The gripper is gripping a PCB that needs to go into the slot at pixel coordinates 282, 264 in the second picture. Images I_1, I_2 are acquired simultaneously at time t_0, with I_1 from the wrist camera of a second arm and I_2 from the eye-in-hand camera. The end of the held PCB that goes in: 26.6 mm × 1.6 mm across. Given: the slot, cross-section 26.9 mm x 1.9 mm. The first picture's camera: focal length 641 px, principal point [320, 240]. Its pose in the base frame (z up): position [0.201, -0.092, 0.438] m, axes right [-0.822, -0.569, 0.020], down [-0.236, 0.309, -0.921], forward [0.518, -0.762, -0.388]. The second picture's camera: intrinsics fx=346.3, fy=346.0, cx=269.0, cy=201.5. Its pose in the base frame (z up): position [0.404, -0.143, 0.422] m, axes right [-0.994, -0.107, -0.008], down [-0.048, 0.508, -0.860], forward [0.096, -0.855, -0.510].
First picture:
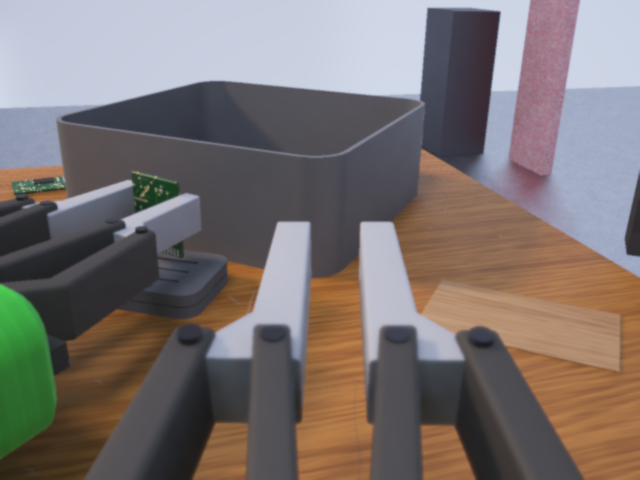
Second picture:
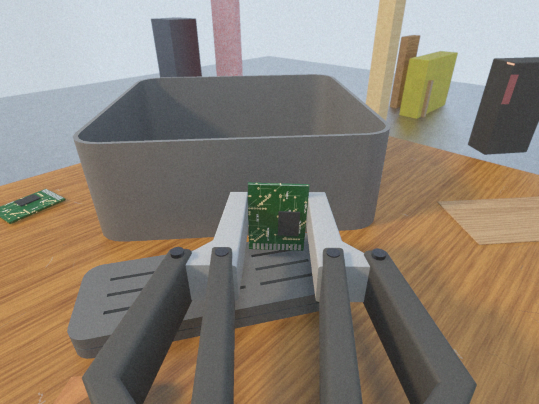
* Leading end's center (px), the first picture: [160, 251]
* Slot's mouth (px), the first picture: [161, 268]
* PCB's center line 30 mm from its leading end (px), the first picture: [155, 190]
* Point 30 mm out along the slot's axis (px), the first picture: [156, 207]
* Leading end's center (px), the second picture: [276, 249]
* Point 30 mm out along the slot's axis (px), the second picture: [283, 213]
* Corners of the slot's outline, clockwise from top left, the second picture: [255, 268], [307, 258], [309, 261], [255, 270]
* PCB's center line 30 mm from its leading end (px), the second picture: [278, 196]
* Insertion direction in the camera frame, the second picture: [0.01, 0.86, 0.51]
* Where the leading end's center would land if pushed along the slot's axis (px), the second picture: [276, 260]
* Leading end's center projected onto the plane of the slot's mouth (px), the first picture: [161, 264]
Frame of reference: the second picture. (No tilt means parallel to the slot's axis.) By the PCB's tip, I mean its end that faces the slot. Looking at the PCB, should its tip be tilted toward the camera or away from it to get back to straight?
toward
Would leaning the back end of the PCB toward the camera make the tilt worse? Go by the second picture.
Yes
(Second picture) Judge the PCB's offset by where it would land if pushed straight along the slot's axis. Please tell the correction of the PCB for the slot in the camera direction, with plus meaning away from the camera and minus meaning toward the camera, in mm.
-3.4 mm
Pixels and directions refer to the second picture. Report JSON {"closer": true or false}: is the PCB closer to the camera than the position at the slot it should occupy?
{"closer": false}
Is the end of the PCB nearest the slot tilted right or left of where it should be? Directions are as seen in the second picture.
left
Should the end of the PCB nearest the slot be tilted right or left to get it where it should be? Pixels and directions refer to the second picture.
right
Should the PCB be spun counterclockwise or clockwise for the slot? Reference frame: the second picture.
Counterclockwise
